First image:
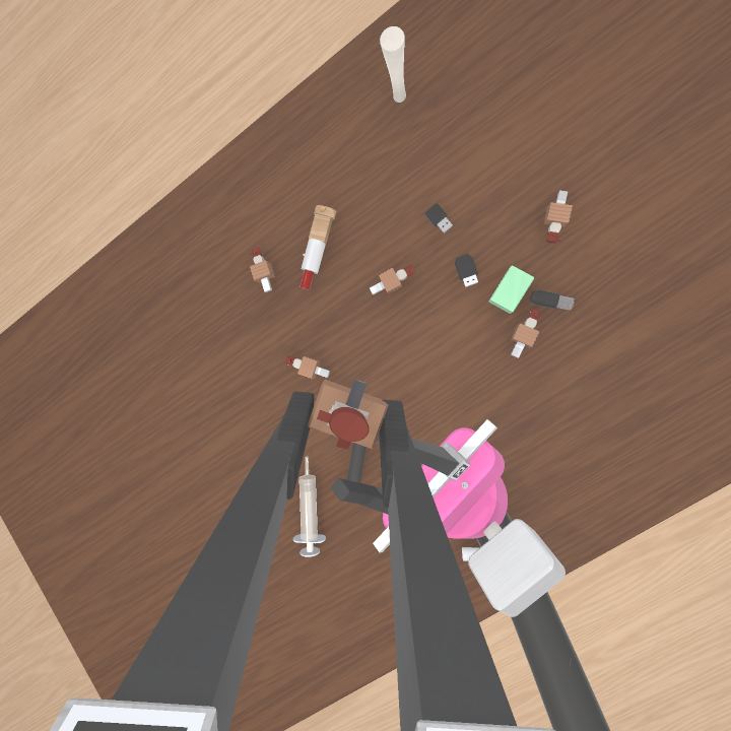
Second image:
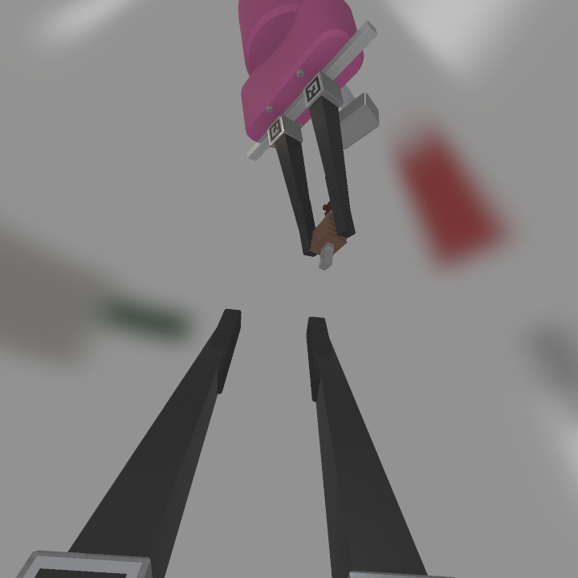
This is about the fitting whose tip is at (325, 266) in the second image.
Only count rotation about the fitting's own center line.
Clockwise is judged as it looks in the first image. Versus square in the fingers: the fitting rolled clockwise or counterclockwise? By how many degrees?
clockwise, 14°
